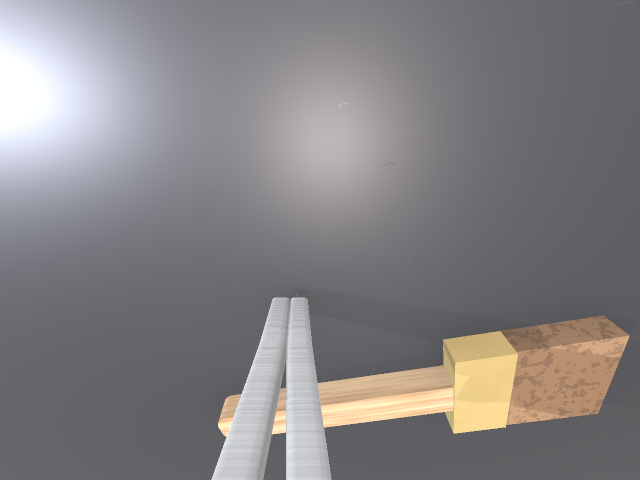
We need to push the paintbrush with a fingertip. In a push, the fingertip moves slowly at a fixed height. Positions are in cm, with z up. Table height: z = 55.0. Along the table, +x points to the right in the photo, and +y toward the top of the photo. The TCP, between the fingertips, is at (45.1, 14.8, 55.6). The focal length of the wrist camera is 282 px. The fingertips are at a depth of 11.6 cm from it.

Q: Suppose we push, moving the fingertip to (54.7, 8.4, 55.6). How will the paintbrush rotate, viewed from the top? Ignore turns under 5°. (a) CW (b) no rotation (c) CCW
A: b
